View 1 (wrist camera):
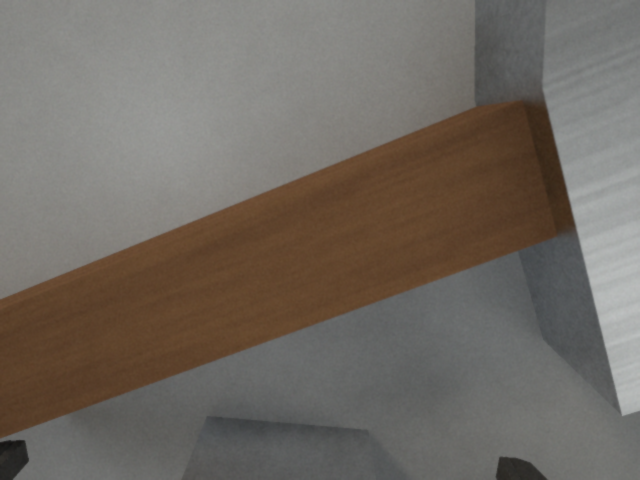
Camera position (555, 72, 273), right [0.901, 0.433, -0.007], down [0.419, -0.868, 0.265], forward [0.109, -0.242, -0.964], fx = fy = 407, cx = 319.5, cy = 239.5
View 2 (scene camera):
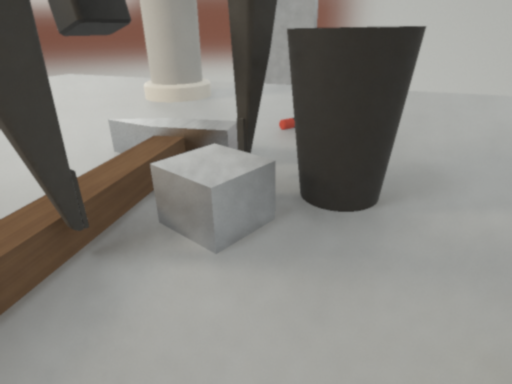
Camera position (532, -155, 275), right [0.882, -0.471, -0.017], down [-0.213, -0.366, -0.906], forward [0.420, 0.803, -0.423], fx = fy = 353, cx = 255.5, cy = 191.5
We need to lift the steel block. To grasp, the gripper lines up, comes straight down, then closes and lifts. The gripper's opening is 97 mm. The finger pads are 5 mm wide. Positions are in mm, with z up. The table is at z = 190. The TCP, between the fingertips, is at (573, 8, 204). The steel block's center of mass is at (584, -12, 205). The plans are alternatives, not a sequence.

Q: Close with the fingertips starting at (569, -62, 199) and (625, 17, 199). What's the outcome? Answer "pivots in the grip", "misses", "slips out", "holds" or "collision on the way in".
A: slips out

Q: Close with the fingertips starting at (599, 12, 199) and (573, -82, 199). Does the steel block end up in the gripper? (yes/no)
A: no

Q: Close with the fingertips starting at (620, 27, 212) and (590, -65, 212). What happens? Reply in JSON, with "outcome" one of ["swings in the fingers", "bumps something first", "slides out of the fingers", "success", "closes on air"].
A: {"outcome": "slides out of the fingers"}

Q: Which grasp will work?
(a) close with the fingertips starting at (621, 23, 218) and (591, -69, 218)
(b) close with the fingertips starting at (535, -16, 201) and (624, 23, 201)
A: (b)

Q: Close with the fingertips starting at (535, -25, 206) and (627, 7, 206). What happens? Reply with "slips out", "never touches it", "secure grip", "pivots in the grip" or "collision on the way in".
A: collision on the way in

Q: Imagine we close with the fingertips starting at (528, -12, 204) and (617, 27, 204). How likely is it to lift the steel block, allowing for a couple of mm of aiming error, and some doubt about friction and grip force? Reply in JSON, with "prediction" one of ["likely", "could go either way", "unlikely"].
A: {"prediction": "could go either way"}
